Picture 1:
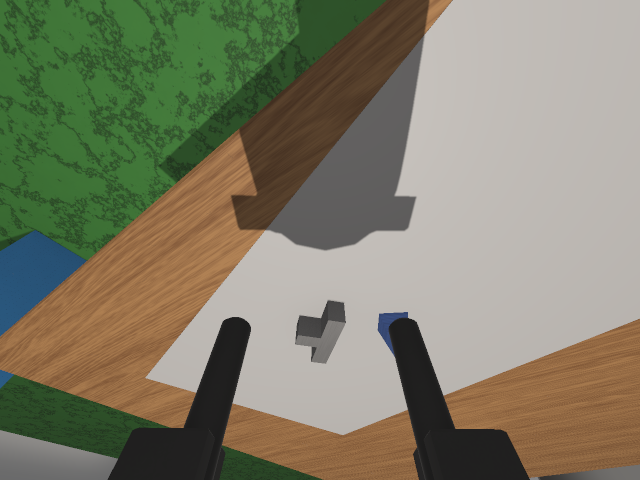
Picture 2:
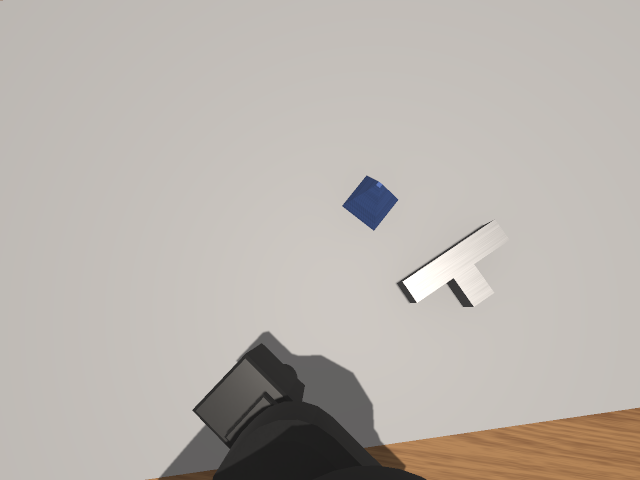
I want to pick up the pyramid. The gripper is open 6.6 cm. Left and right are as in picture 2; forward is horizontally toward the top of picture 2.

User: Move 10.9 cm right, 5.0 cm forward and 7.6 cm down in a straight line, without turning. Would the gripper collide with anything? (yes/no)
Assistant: yes
